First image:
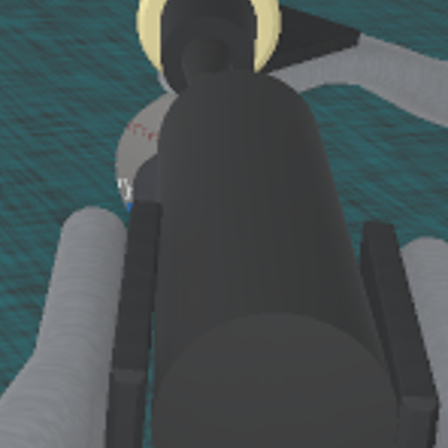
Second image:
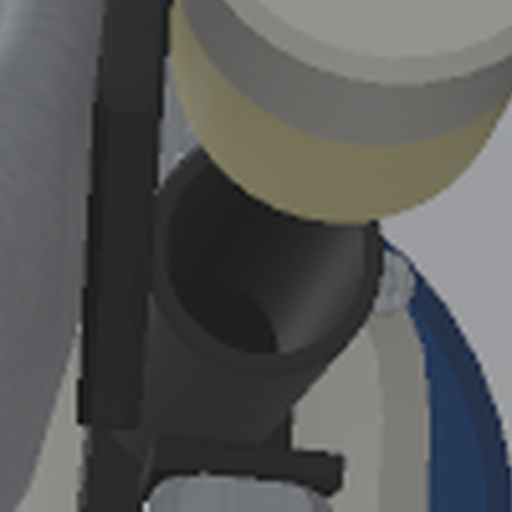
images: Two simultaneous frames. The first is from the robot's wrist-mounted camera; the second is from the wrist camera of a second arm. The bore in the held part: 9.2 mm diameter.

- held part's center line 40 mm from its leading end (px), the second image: (193, 369)
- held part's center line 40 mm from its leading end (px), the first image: (272, 406)
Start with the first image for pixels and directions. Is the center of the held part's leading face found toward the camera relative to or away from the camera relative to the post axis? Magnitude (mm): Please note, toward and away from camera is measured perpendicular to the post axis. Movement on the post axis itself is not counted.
toward, 1.1 mm
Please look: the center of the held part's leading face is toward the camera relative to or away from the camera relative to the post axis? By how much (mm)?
toward, 1.1 mm
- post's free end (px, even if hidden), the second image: (315, 138)
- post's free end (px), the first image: (207, 88)
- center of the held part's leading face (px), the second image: (265, 249)
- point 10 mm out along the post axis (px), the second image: (303, 181)
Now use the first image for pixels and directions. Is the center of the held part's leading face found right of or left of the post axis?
right
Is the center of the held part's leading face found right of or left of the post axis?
right
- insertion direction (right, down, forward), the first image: [0.07, -0.25, 0.96]
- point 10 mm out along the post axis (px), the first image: (205, 133)
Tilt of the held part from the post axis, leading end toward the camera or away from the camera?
away
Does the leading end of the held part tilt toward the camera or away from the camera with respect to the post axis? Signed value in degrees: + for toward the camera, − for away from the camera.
-4
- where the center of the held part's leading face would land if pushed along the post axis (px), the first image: (237, 74)
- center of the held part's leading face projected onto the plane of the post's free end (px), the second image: (279, 189)
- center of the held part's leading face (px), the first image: (239, 147)
